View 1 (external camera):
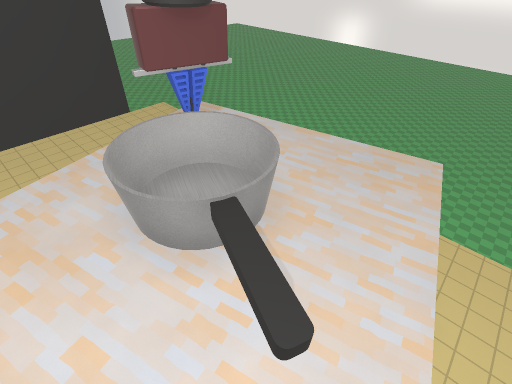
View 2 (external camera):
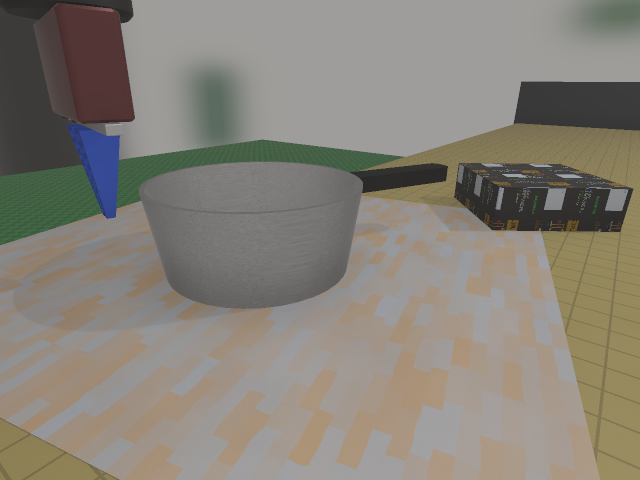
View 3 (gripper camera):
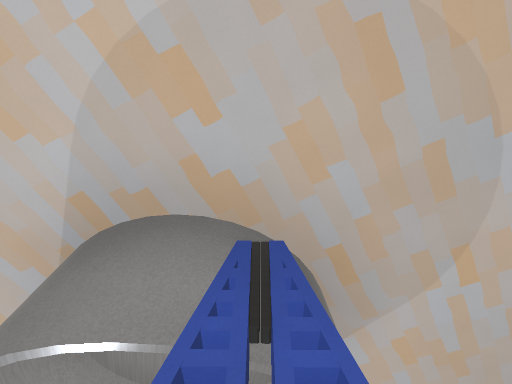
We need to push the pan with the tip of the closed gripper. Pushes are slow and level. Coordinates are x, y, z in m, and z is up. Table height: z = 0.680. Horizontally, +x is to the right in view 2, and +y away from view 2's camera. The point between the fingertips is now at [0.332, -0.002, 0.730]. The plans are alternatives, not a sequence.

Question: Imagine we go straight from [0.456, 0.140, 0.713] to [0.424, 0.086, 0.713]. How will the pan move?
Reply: It slides, and turns counterclockwise by about 10° (seen from above).

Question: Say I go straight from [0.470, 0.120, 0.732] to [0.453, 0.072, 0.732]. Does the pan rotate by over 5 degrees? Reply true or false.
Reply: false

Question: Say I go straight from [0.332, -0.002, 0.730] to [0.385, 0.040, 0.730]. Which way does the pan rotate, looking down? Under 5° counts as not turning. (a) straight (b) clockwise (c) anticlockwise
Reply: b

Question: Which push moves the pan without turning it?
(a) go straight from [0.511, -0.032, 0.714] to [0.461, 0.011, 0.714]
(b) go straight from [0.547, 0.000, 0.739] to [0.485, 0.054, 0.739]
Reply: (a)

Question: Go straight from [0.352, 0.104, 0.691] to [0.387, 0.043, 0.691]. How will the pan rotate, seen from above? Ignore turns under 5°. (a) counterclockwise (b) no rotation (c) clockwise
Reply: a

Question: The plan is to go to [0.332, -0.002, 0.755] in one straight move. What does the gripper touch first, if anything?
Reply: Nothing

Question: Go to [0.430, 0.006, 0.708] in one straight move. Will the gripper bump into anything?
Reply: Yes.
